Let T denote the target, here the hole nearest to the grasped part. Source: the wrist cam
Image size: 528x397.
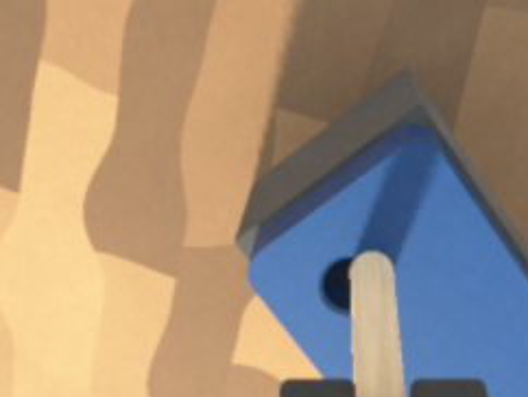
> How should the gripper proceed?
Tilt the grasped part's rear end 9° nearer to the camera, pivoting on its tip. Move the grasped part 3.4 mm to the left and 2.5 mm further from the camera. Then push it straight in.
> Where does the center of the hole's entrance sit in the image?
[350, 285]
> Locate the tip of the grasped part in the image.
[371, 270]
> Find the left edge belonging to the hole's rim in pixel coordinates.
[322, 286]
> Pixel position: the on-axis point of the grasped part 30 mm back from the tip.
[377, 368]
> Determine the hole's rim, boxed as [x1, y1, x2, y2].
[322, 258, 378, 311]
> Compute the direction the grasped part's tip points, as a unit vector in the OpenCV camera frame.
[0.00, -0.58, 0.82]
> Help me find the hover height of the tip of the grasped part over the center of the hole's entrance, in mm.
0.6 mm
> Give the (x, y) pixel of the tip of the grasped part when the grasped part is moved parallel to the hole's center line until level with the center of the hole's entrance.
[371, 269]
